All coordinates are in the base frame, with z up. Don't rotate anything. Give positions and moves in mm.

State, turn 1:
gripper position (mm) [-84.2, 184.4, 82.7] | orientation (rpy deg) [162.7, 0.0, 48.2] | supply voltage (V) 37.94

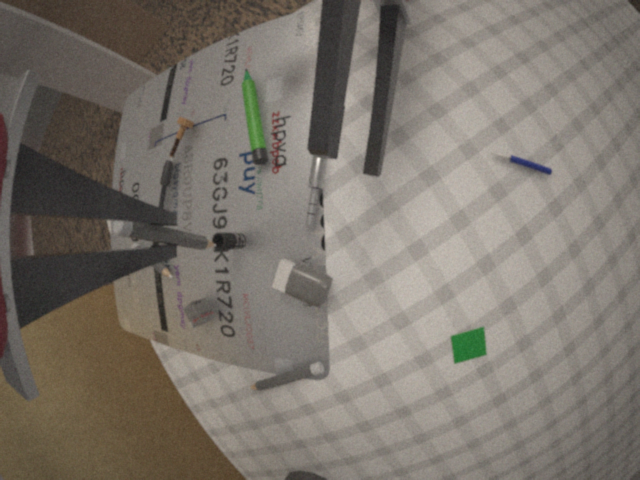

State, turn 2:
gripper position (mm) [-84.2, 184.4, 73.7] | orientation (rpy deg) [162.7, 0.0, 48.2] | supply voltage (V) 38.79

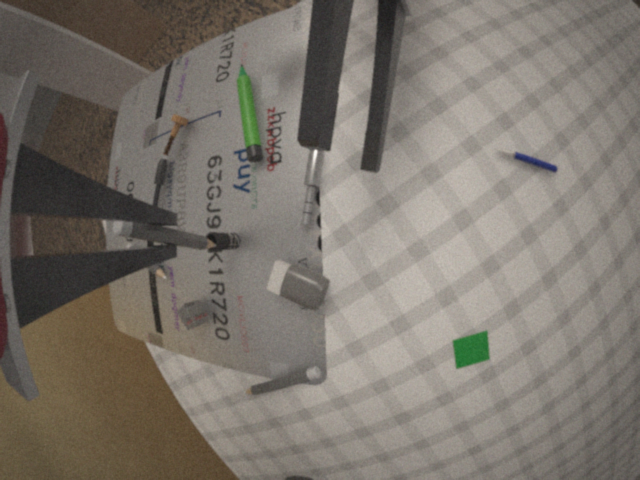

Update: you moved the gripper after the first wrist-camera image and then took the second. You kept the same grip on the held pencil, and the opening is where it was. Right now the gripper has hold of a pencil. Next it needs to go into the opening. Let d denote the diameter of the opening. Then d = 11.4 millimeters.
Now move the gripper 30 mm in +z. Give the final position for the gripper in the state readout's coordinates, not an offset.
[-84.2, 184.4, 103.7]
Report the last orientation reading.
[162.7, 0.0, 48.2]
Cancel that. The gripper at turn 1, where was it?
[-84.2, 184.4, 82.7]
